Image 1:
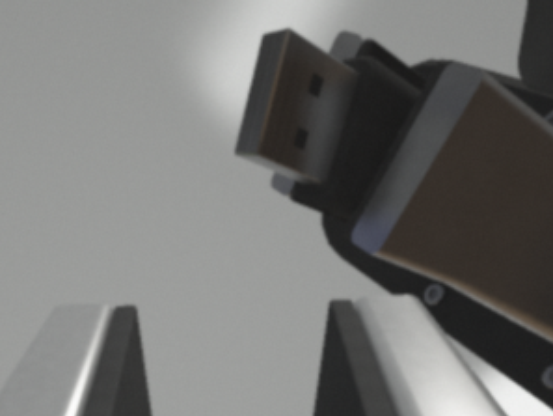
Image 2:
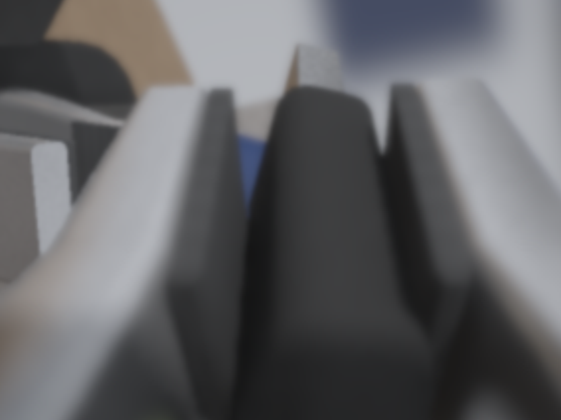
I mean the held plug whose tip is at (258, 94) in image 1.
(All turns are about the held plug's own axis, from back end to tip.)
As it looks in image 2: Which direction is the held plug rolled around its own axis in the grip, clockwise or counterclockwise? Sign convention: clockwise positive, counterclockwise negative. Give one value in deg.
16
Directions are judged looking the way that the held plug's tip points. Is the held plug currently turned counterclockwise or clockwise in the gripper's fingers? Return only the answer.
clockwise
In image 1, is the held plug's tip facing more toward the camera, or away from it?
toward
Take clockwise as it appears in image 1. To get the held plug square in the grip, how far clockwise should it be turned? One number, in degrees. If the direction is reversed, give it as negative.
16
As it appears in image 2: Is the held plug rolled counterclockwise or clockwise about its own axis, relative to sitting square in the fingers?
clockwise
